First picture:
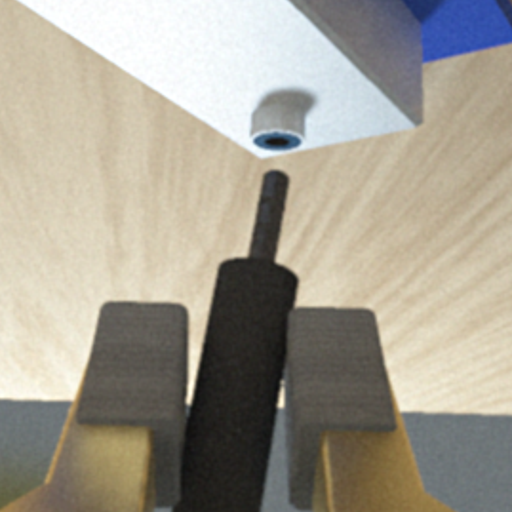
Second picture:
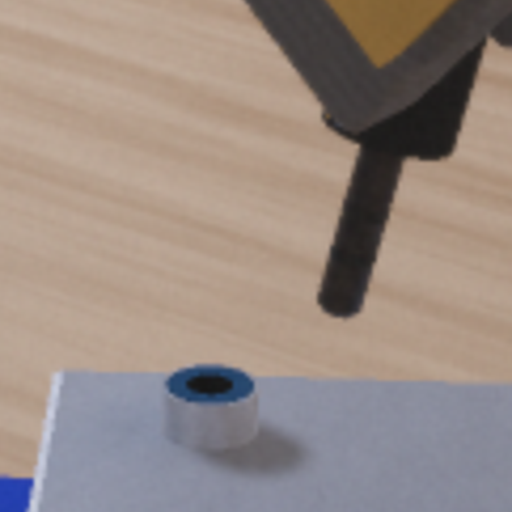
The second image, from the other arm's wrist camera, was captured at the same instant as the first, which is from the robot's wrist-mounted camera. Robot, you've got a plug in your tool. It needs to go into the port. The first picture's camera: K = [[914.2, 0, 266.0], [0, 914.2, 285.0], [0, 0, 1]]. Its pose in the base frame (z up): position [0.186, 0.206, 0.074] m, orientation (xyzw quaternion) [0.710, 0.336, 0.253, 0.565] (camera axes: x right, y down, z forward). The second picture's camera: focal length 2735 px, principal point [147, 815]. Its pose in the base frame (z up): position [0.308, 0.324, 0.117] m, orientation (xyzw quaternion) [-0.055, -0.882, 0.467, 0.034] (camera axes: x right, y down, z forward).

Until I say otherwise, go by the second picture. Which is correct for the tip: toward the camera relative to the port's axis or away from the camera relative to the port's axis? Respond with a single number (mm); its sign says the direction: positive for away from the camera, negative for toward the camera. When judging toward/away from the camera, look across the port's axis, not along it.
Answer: -5.5
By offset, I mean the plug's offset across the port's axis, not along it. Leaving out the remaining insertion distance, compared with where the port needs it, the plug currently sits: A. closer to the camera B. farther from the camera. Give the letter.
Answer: A
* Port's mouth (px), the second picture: [210, 385]
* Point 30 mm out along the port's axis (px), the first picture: [273, 354]
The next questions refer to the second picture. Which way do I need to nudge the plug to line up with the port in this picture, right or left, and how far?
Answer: Left, 9.5 mm
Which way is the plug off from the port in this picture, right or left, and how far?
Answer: Right, 9.5 mm
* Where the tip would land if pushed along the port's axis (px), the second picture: [331, 419]
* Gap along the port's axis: 8.9 mm
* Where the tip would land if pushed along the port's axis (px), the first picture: [278, 108]
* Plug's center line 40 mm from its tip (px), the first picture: [218, 491]
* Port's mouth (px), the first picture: [277, 141]
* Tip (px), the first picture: [277, 174]
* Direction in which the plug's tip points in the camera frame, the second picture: [-0.23, 0.82, 0.52]
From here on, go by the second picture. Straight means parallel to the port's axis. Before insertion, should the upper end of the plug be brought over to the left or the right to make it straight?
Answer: left
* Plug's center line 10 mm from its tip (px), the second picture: [372, 185]
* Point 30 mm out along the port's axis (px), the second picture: [219, 4]
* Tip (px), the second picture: [336, 311]
